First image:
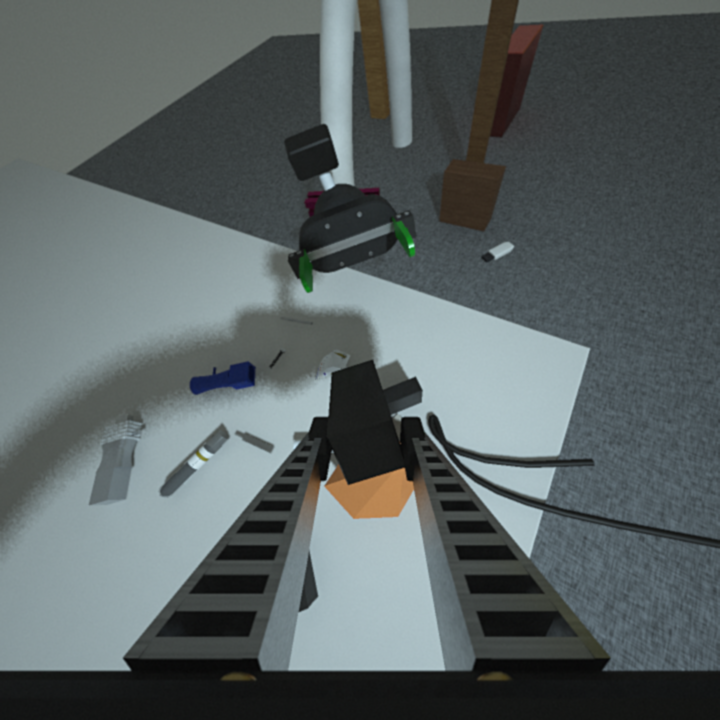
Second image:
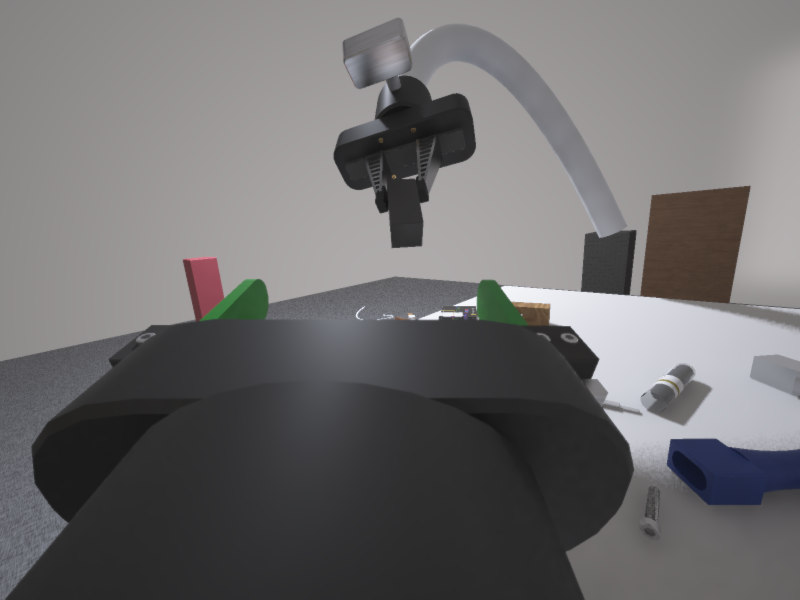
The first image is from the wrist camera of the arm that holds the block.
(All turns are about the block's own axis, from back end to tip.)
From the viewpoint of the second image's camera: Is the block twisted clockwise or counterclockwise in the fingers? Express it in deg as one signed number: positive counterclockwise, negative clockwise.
-17

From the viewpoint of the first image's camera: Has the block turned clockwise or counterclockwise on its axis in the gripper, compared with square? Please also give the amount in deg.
counterclockwise, 17°

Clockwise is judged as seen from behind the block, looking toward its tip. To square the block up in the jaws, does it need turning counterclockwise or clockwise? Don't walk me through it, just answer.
clockwise

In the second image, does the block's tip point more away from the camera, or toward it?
toward
